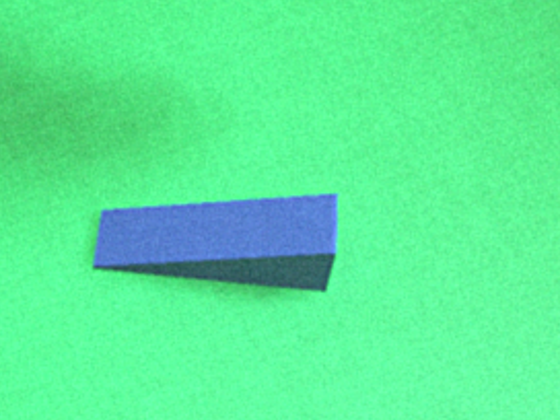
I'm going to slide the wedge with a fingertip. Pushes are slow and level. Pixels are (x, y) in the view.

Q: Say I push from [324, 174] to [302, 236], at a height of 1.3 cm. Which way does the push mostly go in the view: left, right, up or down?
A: down

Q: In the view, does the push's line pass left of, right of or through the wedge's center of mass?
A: Right of it

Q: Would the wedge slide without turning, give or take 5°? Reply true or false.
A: false
